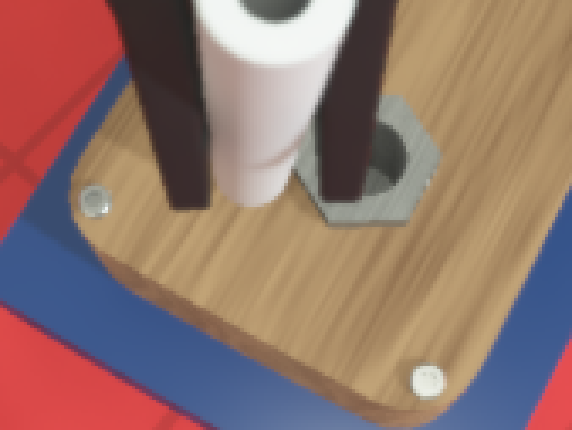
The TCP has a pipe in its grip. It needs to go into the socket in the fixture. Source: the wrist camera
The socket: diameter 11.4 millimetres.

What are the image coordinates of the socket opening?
(365, 156)
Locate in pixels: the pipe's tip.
(251, 169)
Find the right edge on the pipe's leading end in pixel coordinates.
(288, 169)
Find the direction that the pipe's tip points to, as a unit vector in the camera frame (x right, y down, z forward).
[-0.02, 0.20, 0.98]
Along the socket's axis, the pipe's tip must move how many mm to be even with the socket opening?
2.4 mm
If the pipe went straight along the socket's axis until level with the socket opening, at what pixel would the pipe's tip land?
(251, 175)
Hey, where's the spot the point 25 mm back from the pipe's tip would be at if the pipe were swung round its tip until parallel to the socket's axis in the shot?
(240, 96)
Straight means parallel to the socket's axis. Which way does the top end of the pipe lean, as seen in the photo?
Right
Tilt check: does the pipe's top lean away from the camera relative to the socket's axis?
no
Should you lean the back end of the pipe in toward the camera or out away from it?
away
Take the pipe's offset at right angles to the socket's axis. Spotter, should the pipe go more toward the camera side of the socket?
No
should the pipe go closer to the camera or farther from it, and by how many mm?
farther from the camera, 2.5 mm
